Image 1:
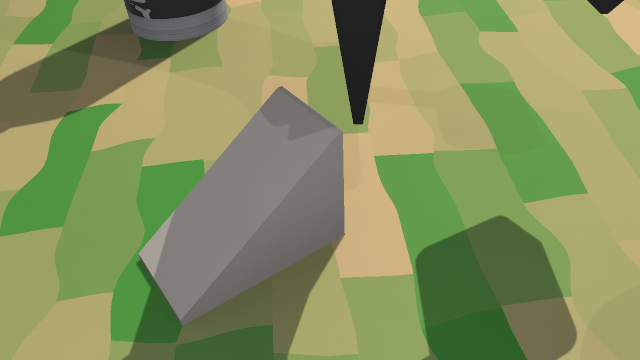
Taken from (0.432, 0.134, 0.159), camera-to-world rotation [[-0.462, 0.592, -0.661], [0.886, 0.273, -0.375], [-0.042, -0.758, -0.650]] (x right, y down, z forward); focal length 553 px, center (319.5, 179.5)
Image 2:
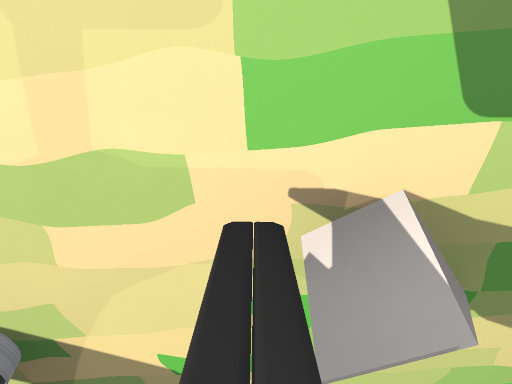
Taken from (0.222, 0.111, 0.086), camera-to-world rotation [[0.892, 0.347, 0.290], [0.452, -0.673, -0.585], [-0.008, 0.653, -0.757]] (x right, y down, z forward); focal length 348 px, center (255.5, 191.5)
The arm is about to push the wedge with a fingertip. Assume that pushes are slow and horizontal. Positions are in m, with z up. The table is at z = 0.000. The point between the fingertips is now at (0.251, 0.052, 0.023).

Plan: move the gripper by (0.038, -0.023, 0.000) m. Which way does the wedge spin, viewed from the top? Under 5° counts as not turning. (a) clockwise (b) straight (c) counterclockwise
c

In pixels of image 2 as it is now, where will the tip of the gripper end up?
(326, 306)
